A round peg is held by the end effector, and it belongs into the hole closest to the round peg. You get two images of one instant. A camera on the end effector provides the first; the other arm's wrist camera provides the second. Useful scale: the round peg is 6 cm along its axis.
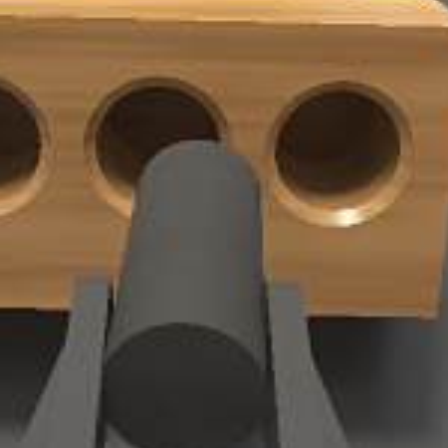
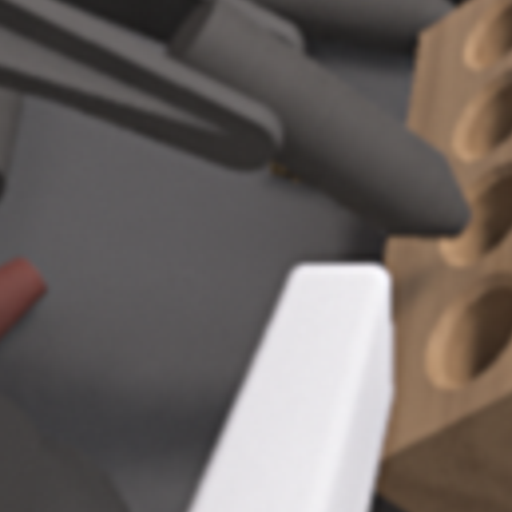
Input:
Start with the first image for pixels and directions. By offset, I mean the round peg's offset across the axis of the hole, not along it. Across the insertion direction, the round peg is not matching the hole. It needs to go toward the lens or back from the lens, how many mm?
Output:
Toward the lens, 1.1 mm.

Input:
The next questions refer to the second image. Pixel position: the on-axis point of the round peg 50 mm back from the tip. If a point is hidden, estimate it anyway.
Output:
(232, 70)

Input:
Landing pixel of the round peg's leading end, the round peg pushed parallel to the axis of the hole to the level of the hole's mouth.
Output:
(479, 240)

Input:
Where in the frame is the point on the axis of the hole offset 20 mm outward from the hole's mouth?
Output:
(411, 150)

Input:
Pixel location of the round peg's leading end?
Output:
(460, 225)

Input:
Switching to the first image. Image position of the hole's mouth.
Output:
(158, 151)

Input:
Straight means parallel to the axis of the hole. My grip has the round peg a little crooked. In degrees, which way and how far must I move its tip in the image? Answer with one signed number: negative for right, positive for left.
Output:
2°

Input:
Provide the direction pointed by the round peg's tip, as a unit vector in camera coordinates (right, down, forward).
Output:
[0.05, -0.50, 0.86]

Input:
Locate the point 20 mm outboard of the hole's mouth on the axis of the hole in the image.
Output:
(154, 190)

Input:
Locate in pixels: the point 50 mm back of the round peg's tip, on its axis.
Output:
(186, 346)

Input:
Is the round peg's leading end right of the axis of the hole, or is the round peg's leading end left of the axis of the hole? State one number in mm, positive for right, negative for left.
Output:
+6.6

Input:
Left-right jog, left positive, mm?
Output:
6.6 mm

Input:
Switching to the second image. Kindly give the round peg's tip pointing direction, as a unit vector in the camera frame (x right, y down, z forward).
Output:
[0.74, 0.55, 0.39]

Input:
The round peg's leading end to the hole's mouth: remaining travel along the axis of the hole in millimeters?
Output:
5.1 mm

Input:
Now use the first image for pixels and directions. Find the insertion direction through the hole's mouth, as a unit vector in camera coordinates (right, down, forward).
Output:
[0.00, -0.39, 0.92]

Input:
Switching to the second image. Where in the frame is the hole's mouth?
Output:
(486, 212)

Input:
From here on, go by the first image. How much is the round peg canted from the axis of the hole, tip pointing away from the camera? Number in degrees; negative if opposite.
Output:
-7

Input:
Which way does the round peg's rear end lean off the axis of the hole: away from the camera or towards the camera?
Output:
away

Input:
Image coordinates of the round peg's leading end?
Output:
(201, 168)

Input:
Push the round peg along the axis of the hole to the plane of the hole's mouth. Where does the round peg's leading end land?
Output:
(200, 158)

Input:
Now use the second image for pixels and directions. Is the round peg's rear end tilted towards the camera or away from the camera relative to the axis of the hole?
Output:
away

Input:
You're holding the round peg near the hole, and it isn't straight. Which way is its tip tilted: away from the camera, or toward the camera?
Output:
toward
